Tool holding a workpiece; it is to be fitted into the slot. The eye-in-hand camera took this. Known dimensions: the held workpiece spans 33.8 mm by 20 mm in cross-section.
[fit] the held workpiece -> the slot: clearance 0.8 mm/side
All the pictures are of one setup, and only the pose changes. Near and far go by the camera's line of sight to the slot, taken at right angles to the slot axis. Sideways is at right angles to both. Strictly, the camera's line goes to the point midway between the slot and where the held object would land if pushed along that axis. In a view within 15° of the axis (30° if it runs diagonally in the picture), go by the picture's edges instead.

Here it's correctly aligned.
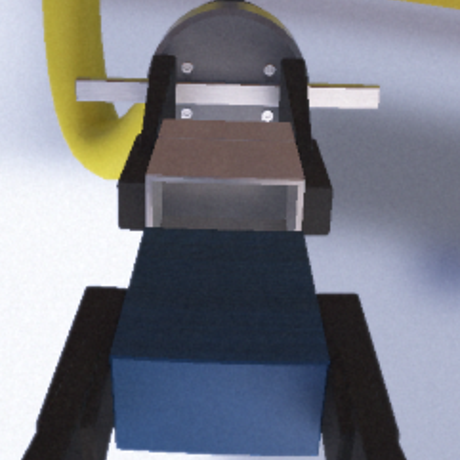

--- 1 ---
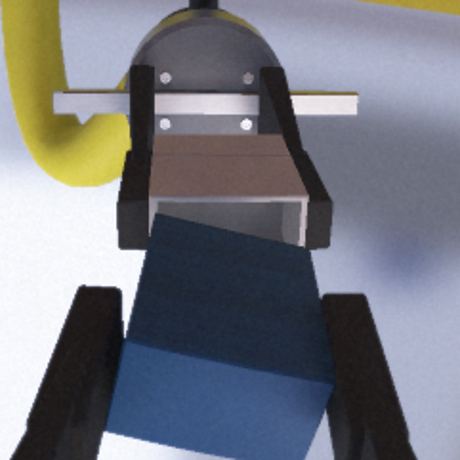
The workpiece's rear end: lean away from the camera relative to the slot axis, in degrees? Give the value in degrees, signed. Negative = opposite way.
-1
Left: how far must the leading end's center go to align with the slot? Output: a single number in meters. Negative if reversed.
-0.0023
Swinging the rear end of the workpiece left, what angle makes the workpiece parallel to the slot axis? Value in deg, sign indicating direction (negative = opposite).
-4
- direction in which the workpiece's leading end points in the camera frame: [0.02, -0.23, 0.97]
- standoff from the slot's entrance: 0.0216 m

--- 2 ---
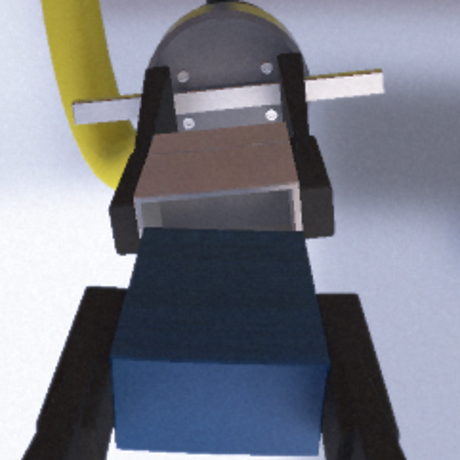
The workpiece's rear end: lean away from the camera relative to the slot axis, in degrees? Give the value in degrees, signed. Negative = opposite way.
0
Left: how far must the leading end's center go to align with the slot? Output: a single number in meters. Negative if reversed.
0.0006
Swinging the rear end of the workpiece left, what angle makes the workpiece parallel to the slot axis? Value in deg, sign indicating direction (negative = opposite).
0
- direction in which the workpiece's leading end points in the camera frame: [0.02, -0.23, 0.97]
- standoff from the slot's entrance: 0.0157 m

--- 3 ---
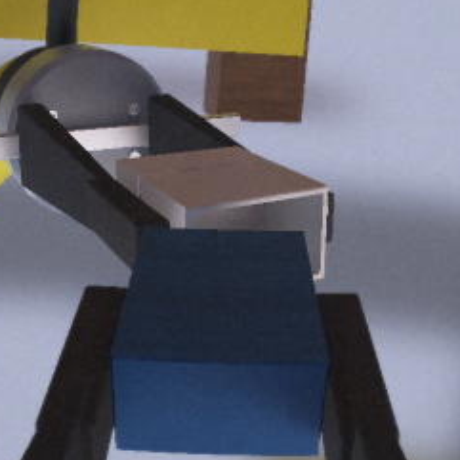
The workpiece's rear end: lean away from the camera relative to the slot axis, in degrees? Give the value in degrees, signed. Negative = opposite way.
-19
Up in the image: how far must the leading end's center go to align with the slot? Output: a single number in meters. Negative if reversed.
0.0094
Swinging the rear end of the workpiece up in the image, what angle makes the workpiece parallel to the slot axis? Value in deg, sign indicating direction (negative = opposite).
22
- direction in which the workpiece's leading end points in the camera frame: [0.02, -0.23, 0.97]
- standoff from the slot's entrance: 0.0104 m

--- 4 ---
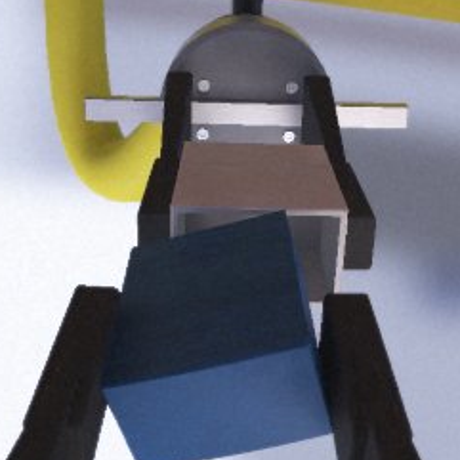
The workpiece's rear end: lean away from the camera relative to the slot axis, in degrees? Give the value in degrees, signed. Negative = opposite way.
3
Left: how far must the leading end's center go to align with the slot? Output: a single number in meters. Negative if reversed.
-0.0083
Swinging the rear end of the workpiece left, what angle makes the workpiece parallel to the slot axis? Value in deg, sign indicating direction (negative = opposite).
1
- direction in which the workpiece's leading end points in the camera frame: [0.00, -0.25, 0.97]
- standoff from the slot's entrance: 0.0040 m

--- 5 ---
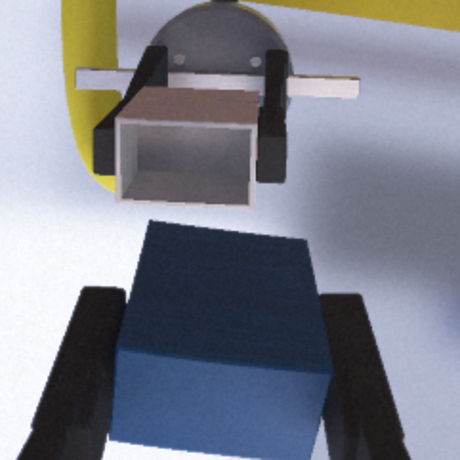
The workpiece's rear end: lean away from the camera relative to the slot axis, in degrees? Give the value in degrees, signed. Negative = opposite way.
3
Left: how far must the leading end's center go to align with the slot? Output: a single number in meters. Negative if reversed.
0.0148
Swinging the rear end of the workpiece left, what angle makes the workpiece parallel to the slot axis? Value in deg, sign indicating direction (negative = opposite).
3
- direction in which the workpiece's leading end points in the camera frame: [0.02, -0.23, 0.97]
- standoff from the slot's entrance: 0.0449 m
